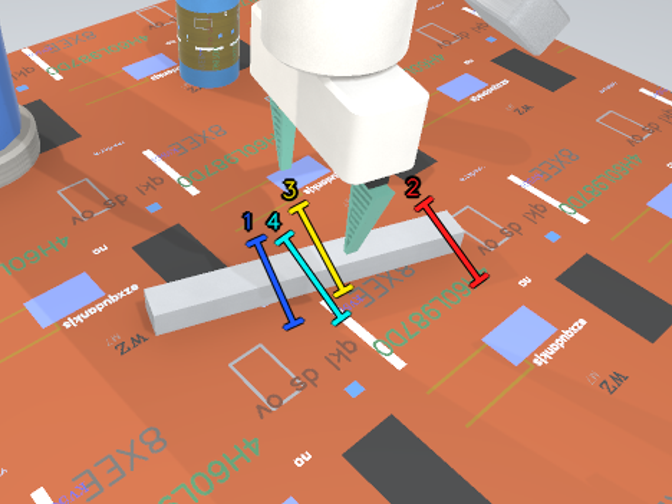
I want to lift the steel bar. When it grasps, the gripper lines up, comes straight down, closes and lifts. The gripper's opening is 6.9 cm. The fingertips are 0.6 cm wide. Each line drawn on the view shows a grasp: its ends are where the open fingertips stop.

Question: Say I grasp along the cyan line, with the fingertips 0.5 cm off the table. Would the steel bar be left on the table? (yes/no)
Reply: no
